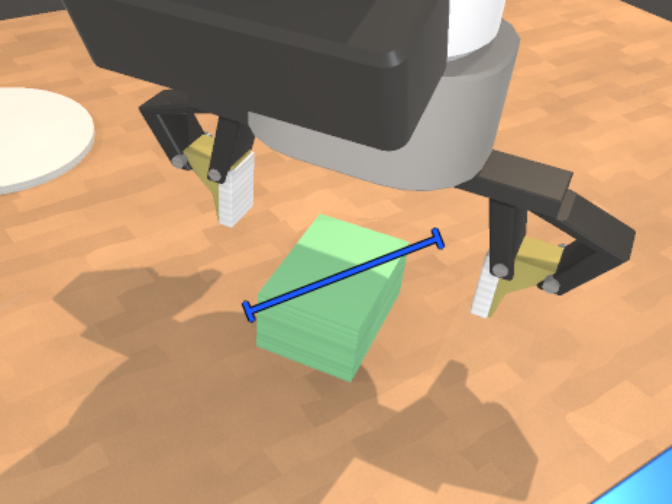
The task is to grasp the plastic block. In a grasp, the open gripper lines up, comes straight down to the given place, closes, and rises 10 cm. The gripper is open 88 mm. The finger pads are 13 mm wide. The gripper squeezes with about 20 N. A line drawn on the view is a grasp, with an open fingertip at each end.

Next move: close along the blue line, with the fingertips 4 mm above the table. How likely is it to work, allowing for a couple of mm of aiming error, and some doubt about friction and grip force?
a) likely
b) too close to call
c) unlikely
c
